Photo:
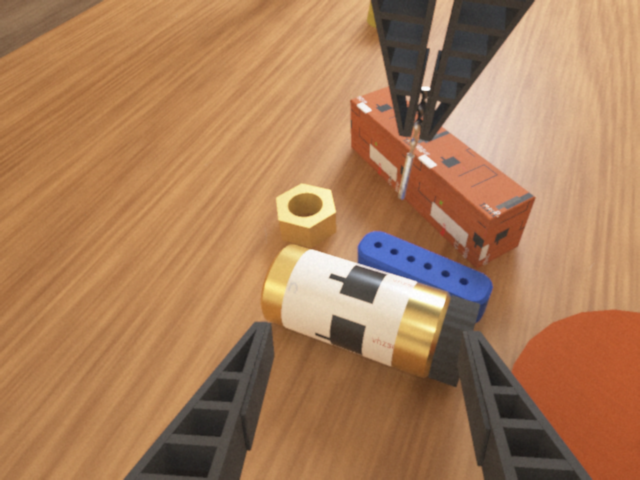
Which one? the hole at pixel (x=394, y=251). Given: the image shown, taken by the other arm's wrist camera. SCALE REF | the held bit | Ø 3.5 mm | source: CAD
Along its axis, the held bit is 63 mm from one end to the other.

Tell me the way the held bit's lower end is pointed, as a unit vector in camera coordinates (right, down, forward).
[-0.02, 0.60, 0.80]
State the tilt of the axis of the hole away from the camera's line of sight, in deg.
40.7°
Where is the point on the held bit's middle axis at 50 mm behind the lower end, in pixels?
x=419, y=115
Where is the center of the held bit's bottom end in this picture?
x=401, y=197
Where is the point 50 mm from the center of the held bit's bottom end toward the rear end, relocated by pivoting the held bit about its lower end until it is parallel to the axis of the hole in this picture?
x=409, y=106
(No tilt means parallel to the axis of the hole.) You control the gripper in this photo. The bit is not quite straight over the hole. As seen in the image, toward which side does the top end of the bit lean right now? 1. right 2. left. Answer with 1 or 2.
1
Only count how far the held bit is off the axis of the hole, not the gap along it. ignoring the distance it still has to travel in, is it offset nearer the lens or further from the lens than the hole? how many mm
further from the lens, 10.6 mm
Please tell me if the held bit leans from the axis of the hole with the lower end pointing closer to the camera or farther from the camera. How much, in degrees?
farther, 6.0°
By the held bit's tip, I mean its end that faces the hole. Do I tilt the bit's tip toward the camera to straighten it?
Yes.
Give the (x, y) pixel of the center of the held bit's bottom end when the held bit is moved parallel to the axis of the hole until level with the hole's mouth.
x=397, y=236
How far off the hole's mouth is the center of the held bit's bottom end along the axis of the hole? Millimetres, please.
28.4 mm
